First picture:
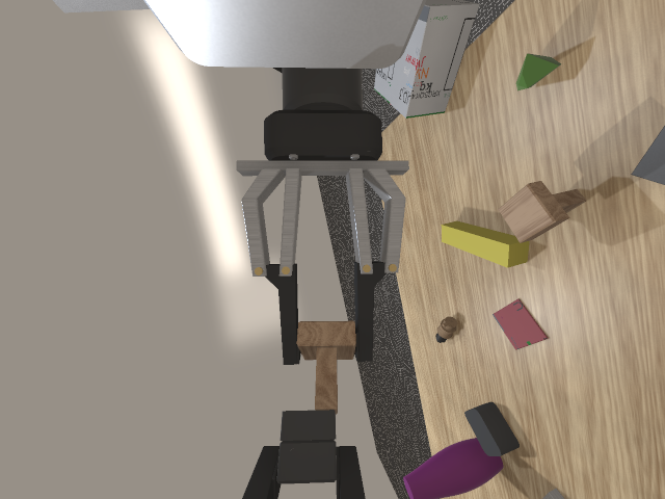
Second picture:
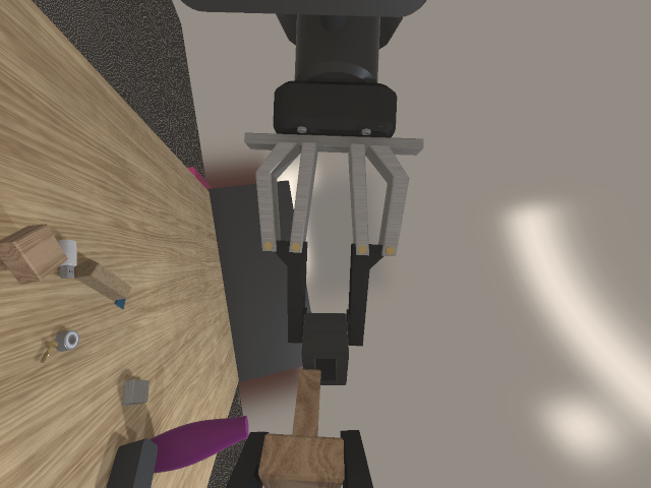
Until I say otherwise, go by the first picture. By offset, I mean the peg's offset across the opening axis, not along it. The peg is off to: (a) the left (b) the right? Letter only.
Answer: b

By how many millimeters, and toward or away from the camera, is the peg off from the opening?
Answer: 8.3 mm away from the camera.
